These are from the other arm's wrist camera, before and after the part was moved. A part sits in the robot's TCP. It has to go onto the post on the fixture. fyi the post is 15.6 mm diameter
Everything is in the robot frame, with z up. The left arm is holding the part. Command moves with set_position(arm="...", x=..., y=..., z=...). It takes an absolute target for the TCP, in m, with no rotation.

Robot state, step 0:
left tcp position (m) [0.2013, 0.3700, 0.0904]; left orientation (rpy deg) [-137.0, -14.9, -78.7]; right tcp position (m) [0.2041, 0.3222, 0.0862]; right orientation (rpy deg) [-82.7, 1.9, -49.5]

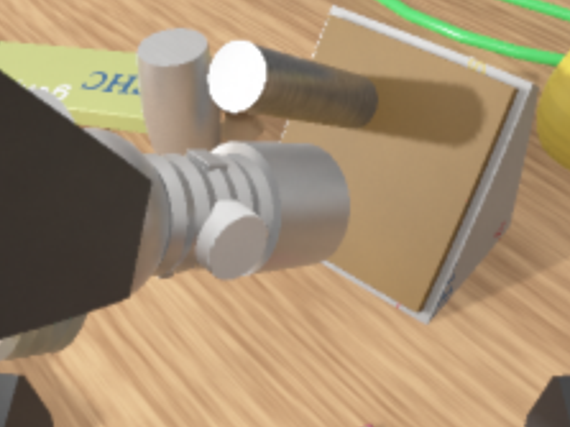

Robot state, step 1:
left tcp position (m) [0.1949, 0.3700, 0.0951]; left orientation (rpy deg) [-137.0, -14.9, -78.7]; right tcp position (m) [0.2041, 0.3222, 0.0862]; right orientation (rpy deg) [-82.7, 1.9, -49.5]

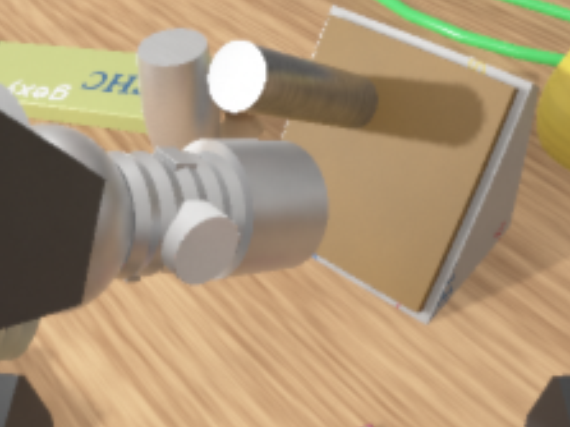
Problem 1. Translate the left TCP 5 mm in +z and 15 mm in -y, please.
set_position(arm="left", x=0.1949, y=0.3550, z=0.1001)
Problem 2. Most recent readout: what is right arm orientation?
[-82.7, 1.9, -49.5]
